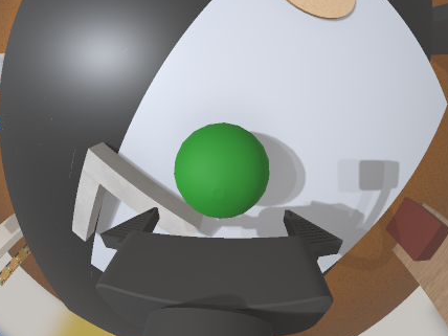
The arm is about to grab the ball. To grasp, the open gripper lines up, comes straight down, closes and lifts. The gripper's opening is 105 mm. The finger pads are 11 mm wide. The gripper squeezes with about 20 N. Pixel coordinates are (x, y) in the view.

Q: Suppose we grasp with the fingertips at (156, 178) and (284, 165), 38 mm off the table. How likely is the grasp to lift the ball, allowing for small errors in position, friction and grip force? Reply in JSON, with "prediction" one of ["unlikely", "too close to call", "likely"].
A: {"prediction": "likely"}
